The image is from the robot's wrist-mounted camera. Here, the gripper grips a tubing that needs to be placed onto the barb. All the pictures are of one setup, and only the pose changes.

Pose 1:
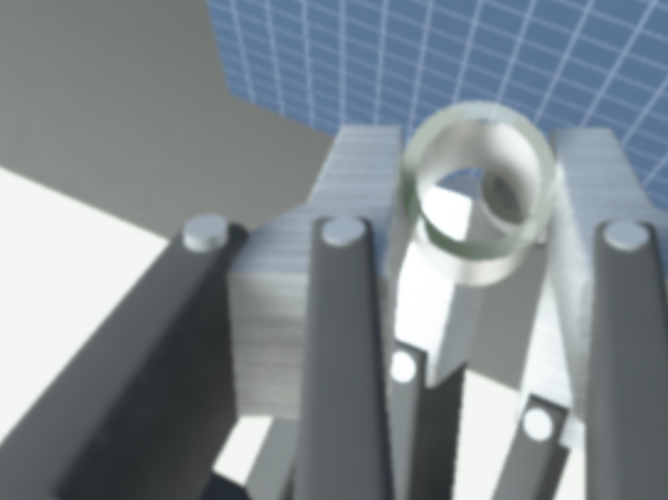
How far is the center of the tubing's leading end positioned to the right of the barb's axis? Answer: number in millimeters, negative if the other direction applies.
-7.0
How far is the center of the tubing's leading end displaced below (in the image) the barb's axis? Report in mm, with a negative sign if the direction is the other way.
5.1

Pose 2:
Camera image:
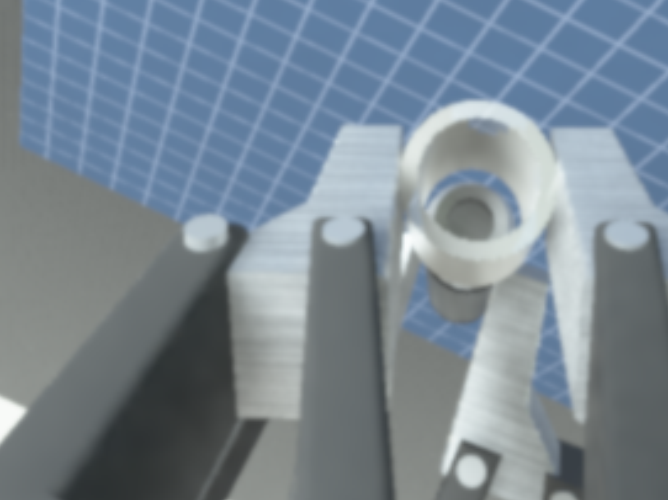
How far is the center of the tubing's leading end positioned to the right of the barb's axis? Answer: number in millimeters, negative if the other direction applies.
0.2
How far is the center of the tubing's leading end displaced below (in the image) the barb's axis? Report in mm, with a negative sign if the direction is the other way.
0.0

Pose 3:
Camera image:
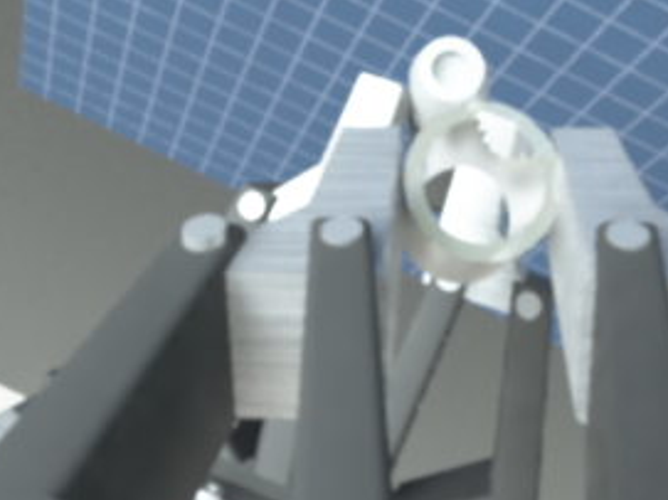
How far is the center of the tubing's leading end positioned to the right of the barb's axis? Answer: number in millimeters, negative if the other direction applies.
1.0
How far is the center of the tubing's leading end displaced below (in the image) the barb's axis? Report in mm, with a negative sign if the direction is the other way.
29.6
